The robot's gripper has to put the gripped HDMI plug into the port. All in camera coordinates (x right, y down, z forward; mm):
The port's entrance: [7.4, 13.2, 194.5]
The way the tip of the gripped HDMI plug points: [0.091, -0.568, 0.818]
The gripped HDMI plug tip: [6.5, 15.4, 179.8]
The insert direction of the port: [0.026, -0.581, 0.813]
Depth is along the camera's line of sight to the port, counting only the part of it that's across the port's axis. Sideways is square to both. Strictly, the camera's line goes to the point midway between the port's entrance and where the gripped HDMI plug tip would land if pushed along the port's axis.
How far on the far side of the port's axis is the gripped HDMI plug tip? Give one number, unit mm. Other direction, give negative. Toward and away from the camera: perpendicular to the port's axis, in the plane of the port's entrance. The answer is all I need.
-6.8
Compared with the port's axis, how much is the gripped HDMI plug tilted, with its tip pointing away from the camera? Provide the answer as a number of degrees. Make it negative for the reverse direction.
1
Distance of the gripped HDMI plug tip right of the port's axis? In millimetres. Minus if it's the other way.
-0.4
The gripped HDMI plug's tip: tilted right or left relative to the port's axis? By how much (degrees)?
Right, 4 deg
